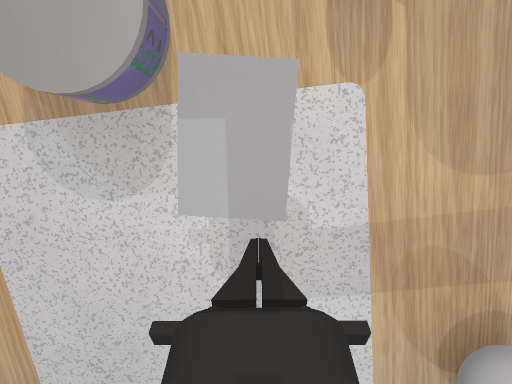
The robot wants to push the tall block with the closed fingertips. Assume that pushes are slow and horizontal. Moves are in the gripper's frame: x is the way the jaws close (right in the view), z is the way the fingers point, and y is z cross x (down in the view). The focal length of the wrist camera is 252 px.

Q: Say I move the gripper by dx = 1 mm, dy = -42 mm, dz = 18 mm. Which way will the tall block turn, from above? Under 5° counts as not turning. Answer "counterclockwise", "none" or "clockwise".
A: counterclockwise
